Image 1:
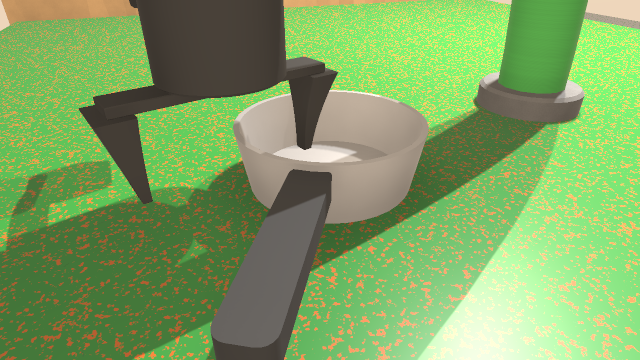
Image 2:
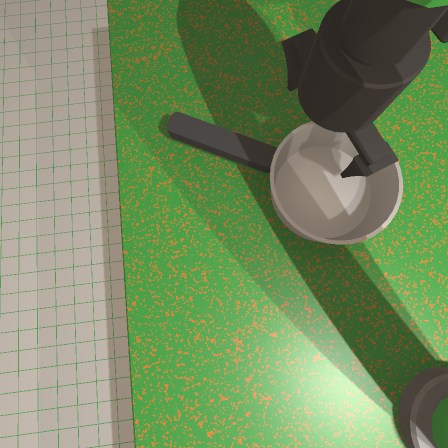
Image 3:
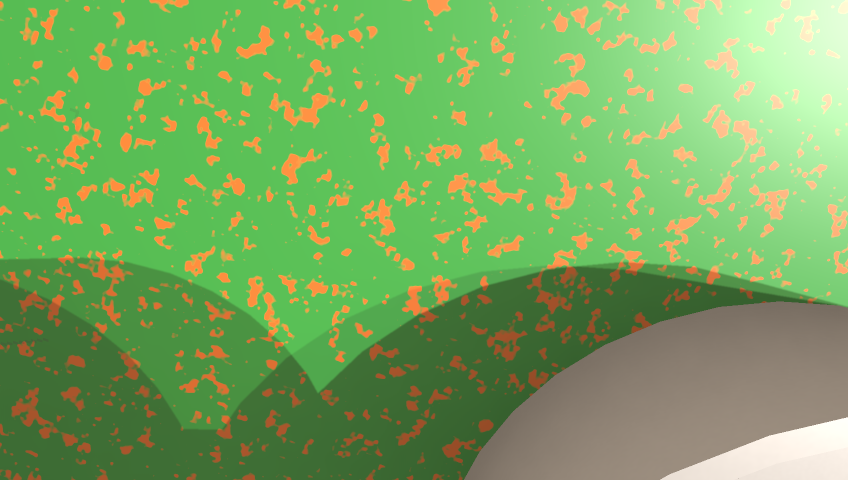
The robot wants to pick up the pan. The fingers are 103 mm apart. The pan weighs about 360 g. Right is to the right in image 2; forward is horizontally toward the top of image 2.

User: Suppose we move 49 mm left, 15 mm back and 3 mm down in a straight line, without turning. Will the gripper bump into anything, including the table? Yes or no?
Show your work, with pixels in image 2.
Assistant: Path of the gripper's tip: (318, 129) to (270, 144)
Height above the table: 14 mm to 11 mm
Nothing is in the way.
Answer: No
